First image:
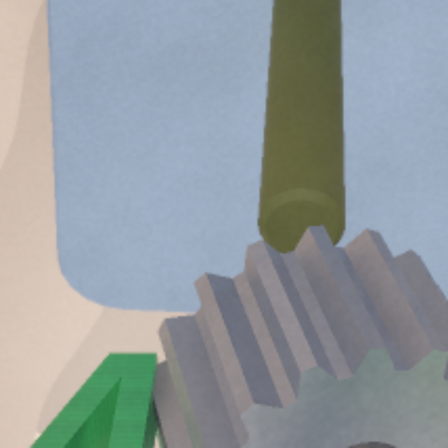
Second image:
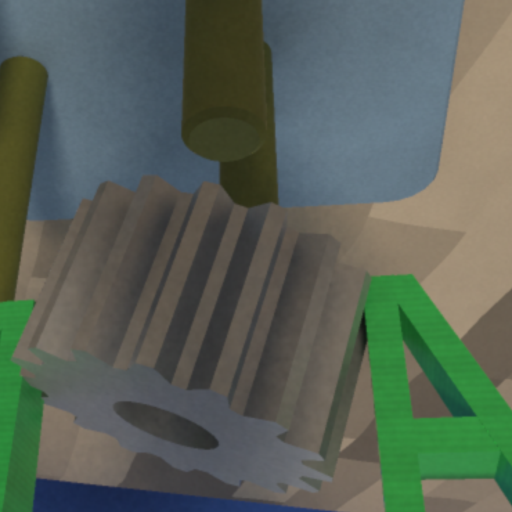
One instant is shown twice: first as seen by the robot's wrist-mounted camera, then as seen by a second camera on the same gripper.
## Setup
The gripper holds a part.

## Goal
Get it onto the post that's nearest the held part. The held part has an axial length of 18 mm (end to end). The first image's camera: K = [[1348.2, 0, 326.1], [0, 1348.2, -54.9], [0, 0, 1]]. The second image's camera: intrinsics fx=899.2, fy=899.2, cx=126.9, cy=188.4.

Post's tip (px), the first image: [301, 228]
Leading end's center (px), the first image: [299, 354]
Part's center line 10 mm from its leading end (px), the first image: [329, 425]
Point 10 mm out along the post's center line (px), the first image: [300, 290]
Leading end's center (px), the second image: [221, 264]
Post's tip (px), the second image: [223, 140]
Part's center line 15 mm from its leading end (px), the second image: [174, 399]
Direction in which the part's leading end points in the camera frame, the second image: [0.35, -0.82, 0.45]
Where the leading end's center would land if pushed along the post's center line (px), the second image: [221, 131]
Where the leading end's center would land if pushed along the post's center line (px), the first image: [302, 240]

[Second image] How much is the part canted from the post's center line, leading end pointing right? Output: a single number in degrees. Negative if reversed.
17

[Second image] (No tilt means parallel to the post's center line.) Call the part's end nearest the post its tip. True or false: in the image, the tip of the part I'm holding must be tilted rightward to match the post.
False

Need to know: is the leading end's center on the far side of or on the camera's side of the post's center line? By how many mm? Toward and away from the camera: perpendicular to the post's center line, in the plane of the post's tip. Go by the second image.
Camera's side, 1.6 mm

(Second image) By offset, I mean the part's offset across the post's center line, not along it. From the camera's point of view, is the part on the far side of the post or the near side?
The near side

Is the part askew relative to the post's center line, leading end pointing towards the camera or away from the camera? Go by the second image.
Towards

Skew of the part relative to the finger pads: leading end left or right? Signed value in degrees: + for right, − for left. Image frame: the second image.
18

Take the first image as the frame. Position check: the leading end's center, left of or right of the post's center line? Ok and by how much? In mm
Right, 0.1 mm

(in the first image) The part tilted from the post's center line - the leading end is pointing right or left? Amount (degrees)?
Left, 18 degrees
